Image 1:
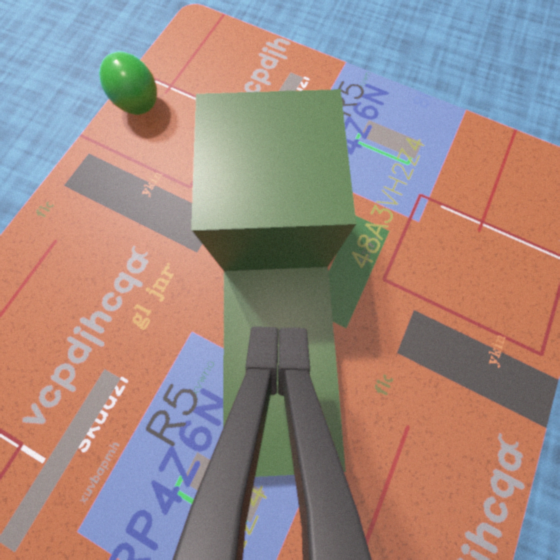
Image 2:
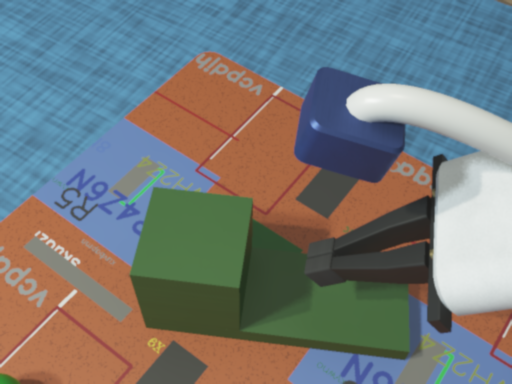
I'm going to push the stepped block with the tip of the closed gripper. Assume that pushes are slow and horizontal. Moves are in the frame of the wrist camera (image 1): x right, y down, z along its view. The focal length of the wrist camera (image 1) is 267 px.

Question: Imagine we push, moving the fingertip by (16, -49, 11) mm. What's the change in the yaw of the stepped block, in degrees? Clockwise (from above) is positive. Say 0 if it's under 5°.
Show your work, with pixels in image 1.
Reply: The push goes from (278, 341) to (318, 216).
In image 1, it goes mostly up.
The center of mass is at (274, 244). Projected to the push's height, it's at (274, 224).
The push's line passes right of the center of mass.
Pushing up, right of the center of mass, turns it counterclockwise.
Answer: -6

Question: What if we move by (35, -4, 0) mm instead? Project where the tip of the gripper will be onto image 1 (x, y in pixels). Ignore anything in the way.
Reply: (373, 331)

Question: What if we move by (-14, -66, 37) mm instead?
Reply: (252, 195)

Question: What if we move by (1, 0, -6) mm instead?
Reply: (280, 345)

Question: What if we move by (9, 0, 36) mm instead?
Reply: (297, 325)

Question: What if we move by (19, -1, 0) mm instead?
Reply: (329, 339)

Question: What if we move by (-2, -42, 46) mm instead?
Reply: (275, 244)

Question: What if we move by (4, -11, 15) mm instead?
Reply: (288, 307)
